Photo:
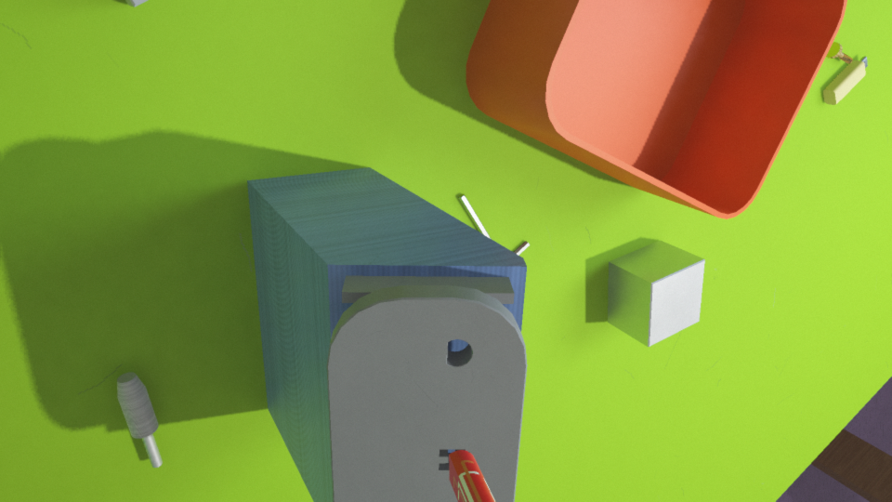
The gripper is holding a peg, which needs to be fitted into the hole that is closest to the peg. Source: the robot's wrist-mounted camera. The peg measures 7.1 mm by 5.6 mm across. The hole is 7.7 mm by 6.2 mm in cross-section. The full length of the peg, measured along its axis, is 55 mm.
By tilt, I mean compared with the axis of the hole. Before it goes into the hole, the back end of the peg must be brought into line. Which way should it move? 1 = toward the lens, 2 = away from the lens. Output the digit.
2

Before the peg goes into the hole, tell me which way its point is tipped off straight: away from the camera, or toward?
Away

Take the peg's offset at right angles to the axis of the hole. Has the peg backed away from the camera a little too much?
Yes

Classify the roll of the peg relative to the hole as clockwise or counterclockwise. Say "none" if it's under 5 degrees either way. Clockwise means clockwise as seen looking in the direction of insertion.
none

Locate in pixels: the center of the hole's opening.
[456, 353]

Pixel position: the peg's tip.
[458, 464]

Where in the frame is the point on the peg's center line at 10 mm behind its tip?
[471, 495]

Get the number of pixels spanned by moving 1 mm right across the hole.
4.1

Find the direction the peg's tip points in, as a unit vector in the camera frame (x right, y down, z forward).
[-0.24, -0.26, 0.93]

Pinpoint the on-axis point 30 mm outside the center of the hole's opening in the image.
[465, 432]

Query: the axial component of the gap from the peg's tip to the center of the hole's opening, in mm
31 mm

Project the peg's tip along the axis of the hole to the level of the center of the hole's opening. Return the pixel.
[450, 378]
